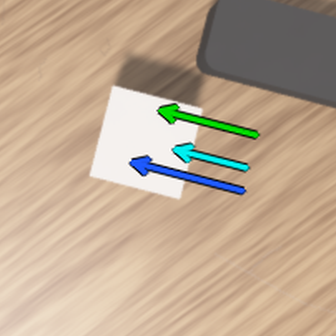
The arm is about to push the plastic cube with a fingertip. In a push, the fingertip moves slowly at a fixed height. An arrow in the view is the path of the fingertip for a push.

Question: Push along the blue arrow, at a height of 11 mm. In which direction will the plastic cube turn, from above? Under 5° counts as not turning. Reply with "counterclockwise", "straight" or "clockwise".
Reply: clockwise
